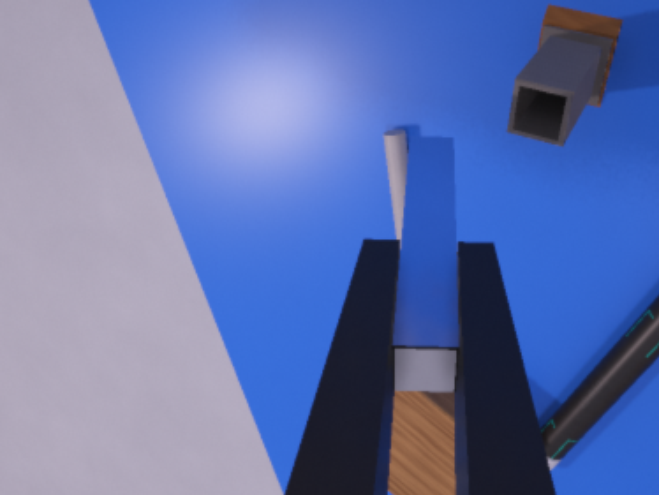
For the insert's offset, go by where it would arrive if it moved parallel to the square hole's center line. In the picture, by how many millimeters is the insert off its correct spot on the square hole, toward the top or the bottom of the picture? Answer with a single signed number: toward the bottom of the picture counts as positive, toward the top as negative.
+6 mm
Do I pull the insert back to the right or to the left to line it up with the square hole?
right
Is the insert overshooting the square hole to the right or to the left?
left
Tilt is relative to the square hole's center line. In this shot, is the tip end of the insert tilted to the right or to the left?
It's tilted to the left.
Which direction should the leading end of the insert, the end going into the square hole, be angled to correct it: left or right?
right
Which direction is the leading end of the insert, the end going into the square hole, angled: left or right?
left
